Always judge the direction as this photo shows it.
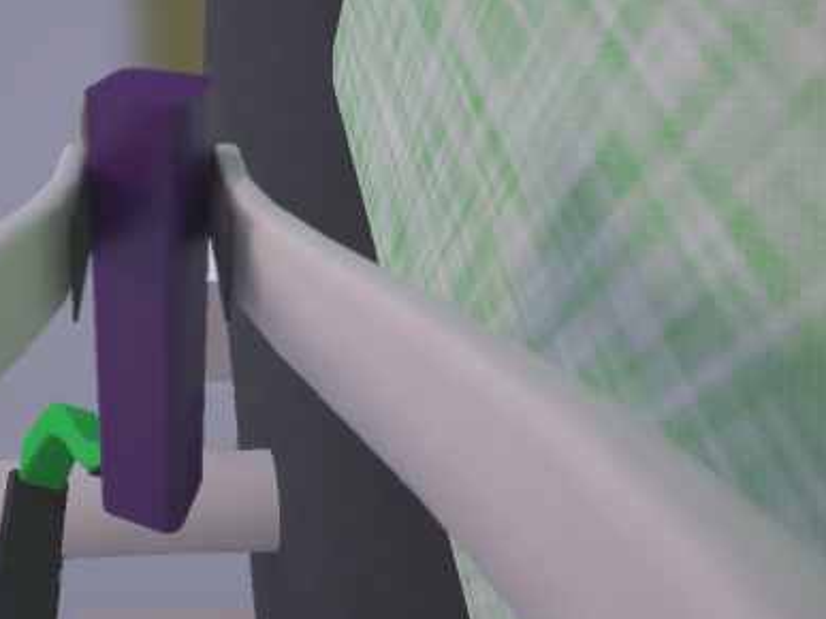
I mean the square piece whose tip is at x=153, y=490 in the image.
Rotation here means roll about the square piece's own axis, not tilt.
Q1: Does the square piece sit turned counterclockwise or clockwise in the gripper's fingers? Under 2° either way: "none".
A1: clockwise

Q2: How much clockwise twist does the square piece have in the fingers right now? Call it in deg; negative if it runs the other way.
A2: 22
